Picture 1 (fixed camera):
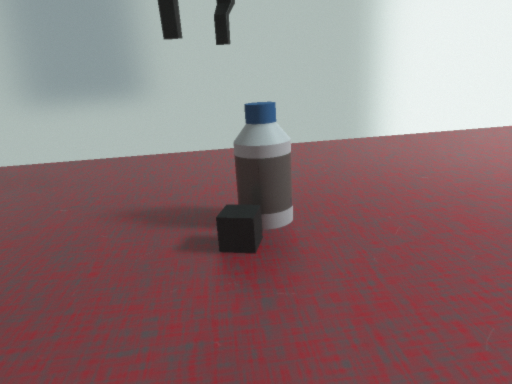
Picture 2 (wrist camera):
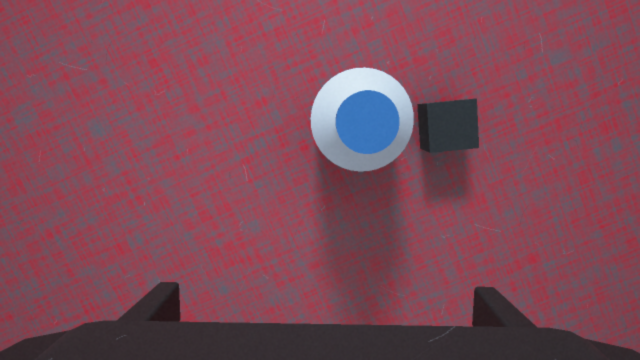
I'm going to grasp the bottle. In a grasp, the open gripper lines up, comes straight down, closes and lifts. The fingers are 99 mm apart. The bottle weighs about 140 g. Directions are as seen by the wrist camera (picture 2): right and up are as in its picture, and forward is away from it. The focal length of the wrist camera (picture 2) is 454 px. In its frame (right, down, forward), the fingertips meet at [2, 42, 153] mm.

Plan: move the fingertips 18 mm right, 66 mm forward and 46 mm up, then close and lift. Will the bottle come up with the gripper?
No.
